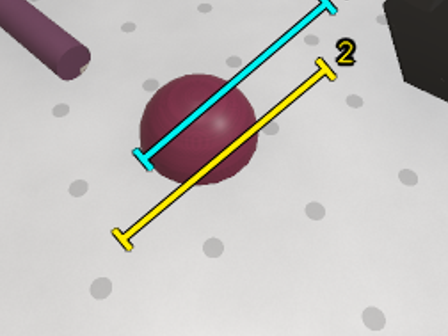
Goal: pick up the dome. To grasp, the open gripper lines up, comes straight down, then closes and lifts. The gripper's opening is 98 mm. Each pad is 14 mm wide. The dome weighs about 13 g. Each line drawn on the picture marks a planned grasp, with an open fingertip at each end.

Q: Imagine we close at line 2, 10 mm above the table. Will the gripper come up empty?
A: Yes
